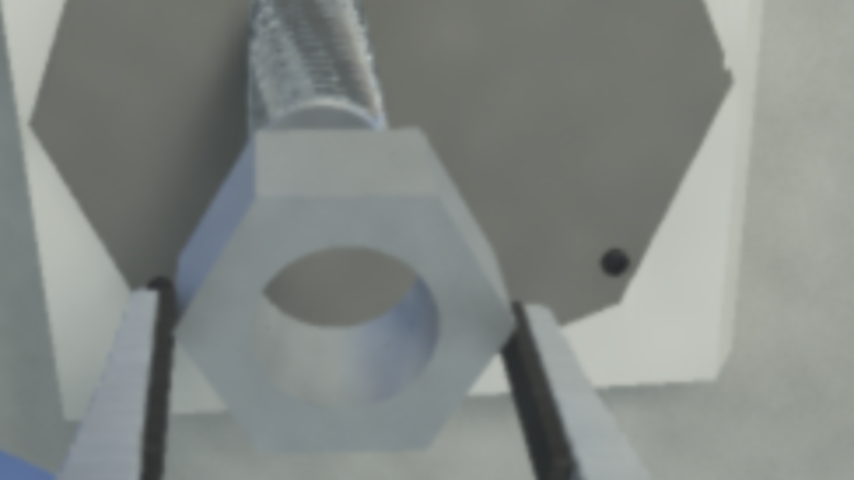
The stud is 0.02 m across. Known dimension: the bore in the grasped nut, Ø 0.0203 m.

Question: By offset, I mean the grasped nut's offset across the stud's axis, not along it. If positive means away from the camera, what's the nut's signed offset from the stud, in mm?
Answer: -1 mm
